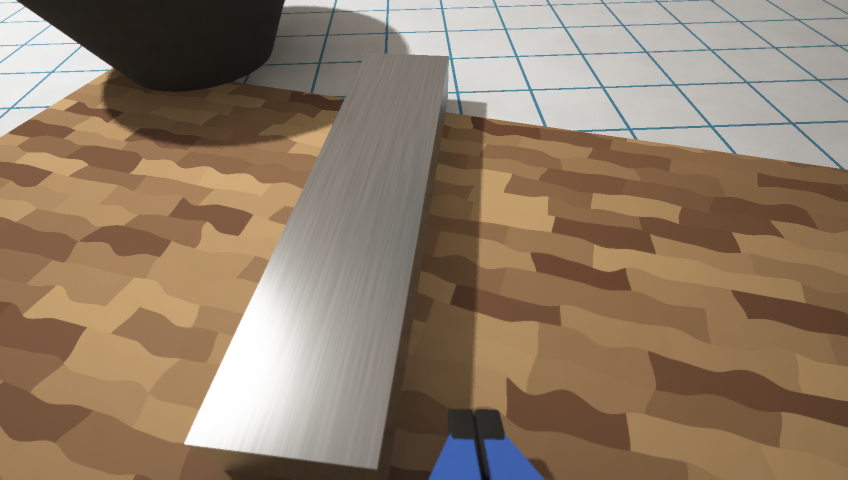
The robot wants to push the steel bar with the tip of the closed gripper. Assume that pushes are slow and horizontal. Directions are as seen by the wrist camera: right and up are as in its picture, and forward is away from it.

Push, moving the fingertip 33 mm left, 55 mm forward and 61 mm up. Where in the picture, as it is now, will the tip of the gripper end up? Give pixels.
[369, 201]

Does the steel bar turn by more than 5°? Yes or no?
Yes

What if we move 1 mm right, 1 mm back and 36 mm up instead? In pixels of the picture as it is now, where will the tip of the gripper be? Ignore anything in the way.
[477, 285]

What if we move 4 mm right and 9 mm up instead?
[488, 394]

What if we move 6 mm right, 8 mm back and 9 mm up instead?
[503, 402]

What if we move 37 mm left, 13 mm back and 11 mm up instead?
[307, 404]

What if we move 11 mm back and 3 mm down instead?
[479, 465]
